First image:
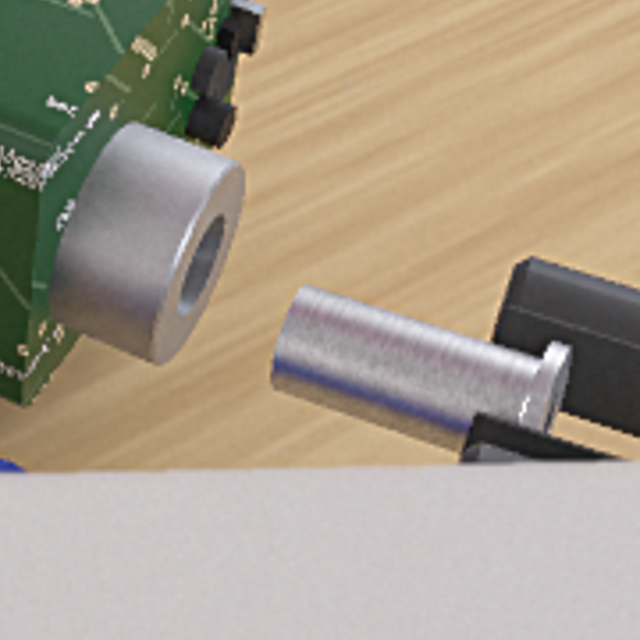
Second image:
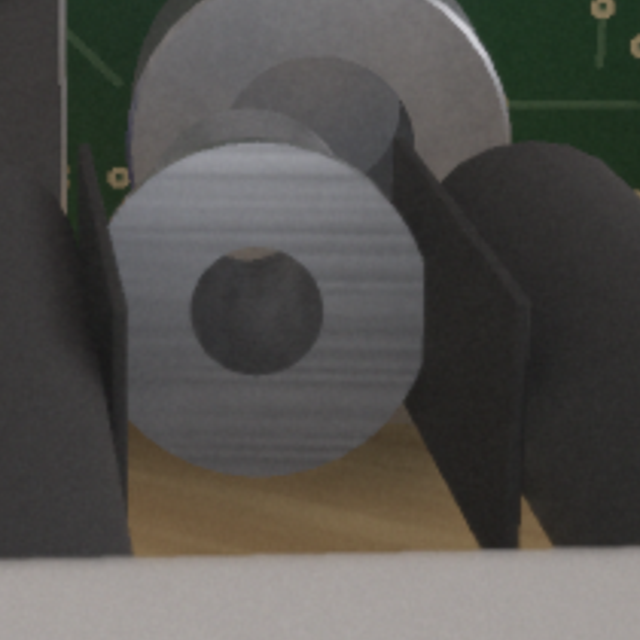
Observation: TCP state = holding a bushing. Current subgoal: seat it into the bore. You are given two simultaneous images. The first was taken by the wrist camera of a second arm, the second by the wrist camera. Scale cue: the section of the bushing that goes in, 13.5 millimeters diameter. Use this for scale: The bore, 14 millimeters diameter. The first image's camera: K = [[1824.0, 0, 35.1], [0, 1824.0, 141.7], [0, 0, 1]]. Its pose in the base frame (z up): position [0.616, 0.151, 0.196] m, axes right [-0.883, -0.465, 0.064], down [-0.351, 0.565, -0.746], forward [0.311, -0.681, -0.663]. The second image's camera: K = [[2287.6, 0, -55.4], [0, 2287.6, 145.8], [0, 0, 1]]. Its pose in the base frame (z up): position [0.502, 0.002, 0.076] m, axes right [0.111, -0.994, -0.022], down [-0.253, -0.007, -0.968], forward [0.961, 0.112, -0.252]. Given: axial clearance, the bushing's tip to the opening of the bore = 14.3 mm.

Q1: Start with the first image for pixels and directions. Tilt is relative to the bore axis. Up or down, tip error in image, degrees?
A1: Down 4°

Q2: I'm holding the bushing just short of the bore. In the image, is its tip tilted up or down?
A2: Down

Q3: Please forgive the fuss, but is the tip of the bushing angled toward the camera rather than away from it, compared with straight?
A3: No

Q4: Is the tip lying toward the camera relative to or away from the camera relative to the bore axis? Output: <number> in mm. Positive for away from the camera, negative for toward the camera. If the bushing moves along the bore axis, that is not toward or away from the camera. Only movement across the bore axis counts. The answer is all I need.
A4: -3.4

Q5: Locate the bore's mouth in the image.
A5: (201, 265)

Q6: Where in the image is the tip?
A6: (291, 337)

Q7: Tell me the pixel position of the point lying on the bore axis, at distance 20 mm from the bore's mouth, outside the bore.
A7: (351, 326)

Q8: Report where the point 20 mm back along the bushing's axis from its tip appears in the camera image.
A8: (451, 390)

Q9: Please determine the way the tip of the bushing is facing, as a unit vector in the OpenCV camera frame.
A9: [-0.88, -0.27, 0.38]

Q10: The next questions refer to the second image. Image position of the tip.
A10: (247, 208)

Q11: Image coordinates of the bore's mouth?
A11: (316, 150)

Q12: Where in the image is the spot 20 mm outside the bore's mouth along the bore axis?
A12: (331, 229)

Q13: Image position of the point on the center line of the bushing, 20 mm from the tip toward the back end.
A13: (252, 268)

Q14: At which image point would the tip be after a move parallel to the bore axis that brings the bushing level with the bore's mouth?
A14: (244, 153)

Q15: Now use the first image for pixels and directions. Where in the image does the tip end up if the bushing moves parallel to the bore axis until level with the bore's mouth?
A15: (184, 292)

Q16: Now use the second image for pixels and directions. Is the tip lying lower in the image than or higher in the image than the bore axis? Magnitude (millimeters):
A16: 0.4 mm lower

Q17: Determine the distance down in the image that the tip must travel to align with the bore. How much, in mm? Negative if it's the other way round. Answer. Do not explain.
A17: -0.4

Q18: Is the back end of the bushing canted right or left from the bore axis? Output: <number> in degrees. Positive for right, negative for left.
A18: 0
